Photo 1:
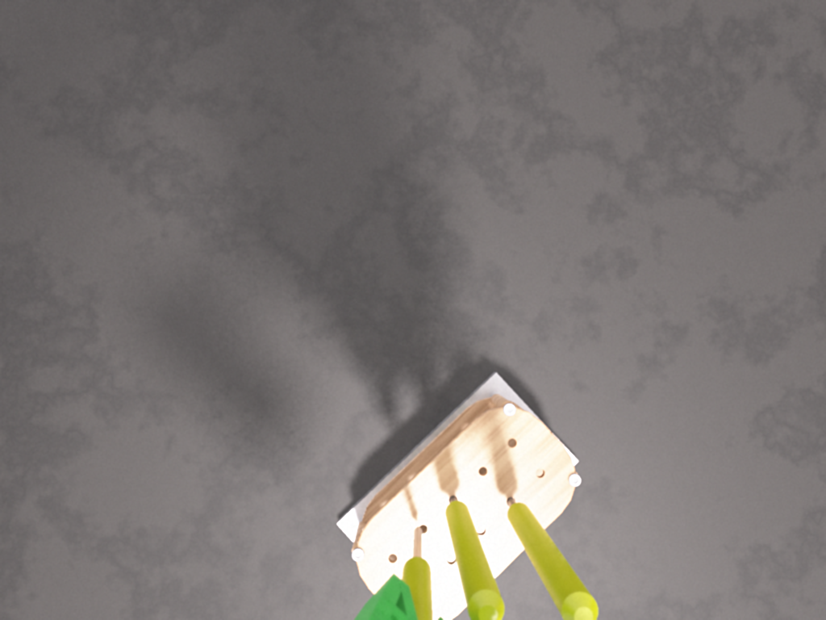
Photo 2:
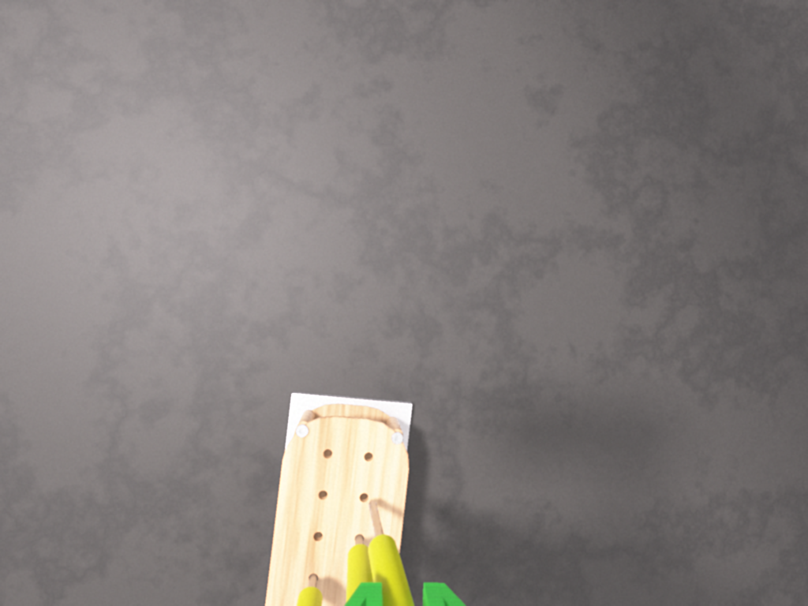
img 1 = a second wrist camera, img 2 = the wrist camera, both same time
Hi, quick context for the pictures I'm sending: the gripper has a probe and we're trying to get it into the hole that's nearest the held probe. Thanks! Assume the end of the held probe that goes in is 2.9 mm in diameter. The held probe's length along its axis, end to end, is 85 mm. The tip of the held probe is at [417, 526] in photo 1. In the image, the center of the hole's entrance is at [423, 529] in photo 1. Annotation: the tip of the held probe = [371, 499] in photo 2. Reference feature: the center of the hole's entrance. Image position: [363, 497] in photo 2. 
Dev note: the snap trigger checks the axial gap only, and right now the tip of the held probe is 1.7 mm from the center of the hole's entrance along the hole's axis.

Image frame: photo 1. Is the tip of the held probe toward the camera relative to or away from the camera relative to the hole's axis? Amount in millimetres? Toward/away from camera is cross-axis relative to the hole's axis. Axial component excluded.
Toward, 2 mm

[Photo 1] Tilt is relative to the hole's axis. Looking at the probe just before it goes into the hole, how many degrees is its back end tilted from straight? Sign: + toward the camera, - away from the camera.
+2.7°

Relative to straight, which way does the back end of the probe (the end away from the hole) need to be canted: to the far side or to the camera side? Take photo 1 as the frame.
Far side

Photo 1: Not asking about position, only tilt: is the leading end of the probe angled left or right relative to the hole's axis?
Right

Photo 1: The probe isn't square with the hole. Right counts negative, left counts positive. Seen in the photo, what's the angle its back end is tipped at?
2.4°
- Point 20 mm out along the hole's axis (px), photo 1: [426, 558]
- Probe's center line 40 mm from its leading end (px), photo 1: [416, 587]
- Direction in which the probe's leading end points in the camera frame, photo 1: [0.02, 0.10, 0.99]
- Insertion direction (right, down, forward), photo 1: [-0.03, 0.06, 1.00]
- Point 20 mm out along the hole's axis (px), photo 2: [365, 525]
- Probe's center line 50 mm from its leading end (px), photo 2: [392, 589]
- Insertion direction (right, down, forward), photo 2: [-0.11, 0.02, 0.99]
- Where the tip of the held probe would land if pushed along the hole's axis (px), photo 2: [371, 497]
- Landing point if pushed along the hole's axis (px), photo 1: [417, 524]
